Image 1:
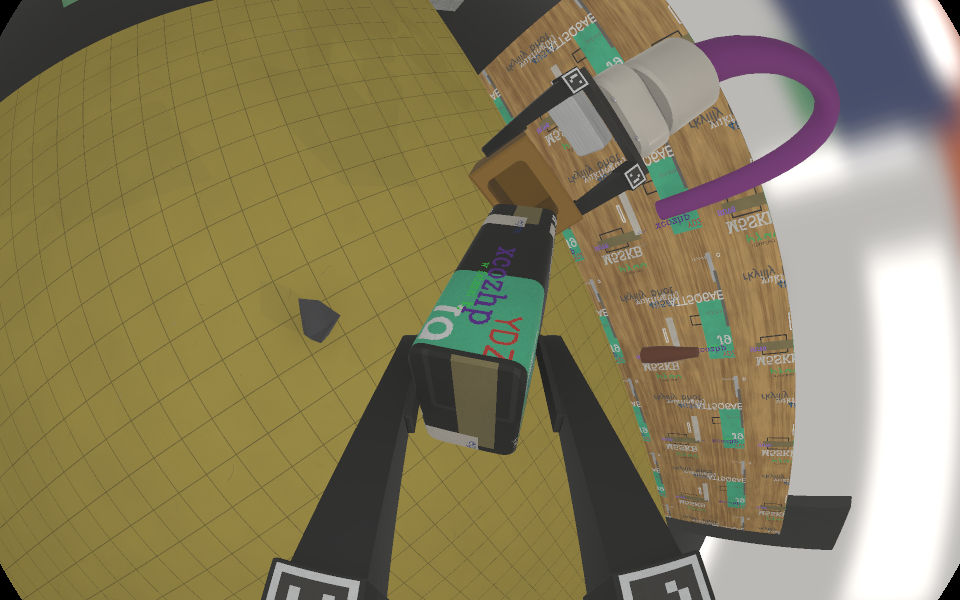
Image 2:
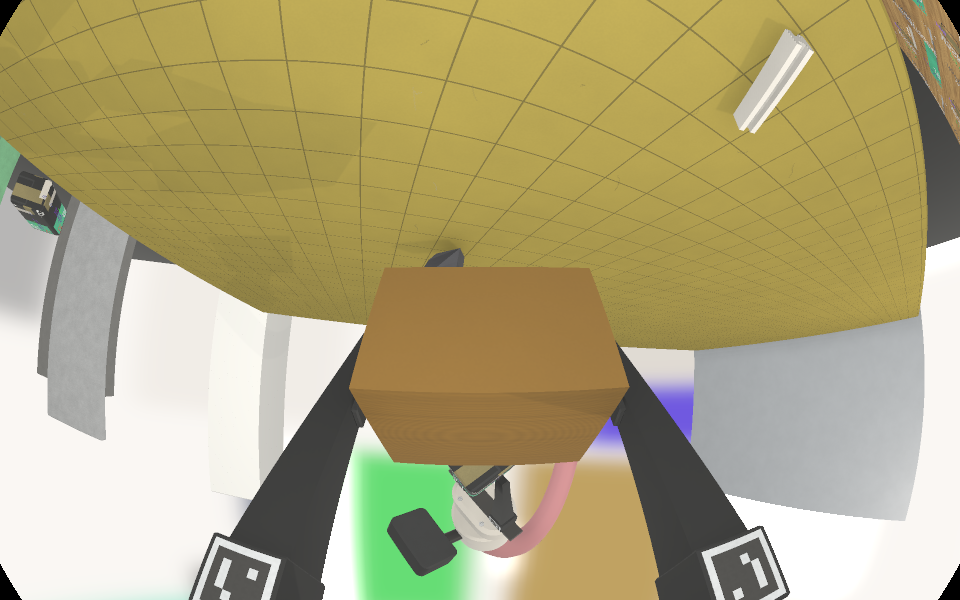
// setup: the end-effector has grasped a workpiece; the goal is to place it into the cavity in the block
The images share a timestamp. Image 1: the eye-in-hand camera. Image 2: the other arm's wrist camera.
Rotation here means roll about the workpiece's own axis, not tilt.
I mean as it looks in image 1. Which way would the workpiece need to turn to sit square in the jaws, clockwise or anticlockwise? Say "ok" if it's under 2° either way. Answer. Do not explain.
ok
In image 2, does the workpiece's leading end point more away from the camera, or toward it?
Toward
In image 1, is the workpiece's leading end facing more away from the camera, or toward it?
Away
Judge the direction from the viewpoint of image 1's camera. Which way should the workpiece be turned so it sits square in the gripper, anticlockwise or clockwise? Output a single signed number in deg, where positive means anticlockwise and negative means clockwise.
-1.3
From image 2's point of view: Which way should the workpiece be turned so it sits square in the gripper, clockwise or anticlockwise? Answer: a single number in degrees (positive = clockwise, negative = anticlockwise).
-1.3
